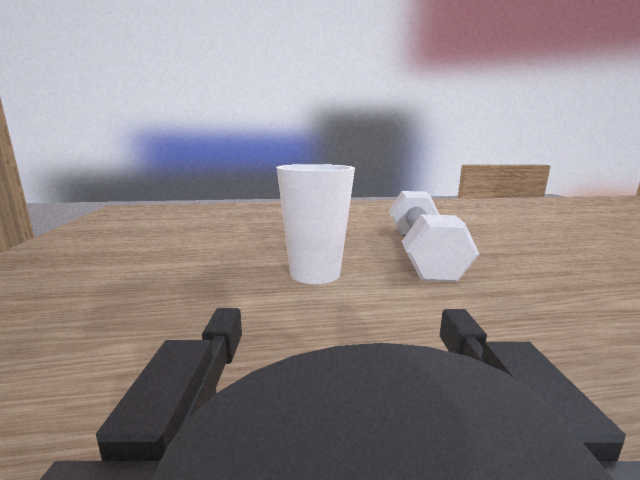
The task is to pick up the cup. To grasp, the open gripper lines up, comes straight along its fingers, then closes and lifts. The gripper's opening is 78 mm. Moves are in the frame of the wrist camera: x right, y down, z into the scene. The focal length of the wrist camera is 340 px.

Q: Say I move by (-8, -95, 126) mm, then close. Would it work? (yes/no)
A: no
